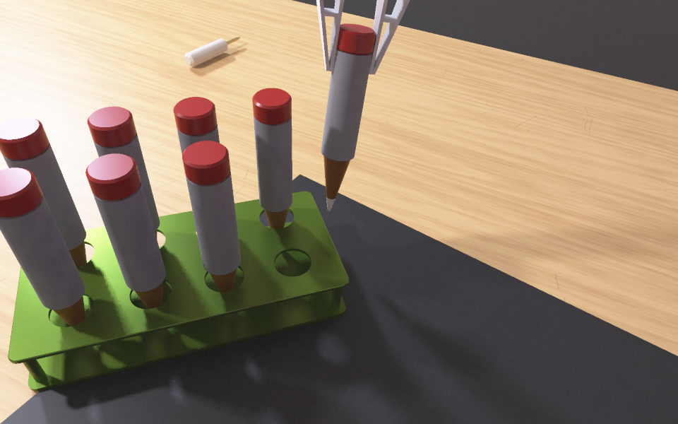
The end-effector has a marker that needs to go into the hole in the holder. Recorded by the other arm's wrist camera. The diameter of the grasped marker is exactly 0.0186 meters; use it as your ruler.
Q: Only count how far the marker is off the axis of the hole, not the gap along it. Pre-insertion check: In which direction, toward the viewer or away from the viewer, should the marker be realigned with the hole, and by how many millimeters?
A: Toward the viewer, 38 mm
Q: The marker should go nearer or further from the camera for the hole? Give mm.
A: Nearer, 38 mm.
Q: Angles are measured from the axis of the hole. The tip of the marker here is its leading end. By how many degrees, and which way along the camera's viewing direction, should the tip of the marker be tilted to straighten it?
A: 11° away from the camera
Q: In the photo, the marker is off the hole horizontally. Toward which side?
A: The right side
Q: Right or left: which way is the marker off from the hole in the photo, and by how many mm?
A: Right, 19 mm
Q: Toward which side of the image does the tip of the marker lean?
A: Left
